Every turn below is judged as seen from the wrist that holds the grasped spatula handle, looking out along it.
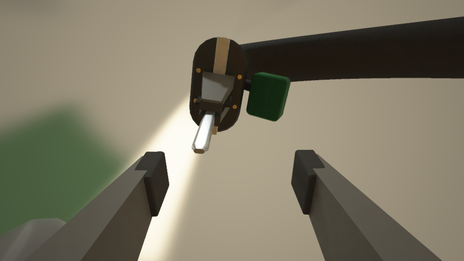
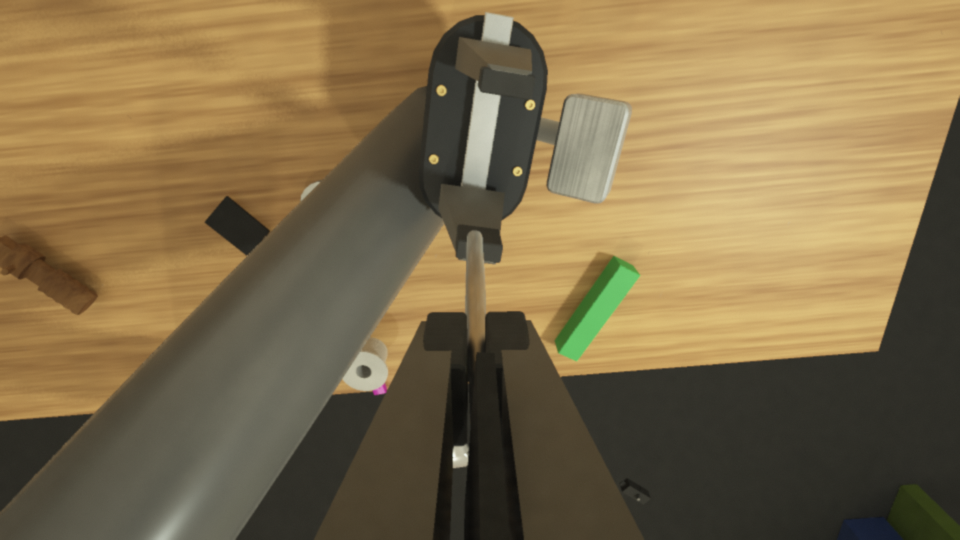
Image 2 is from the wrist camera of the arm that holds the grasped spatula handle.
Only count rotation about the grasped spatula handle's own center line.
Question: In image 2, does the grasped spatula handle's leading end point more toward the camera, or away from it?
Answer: Away
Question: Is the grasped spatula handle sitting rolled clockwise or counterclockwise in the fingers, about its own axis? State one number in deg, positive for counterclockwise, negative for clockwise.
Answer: -4.3
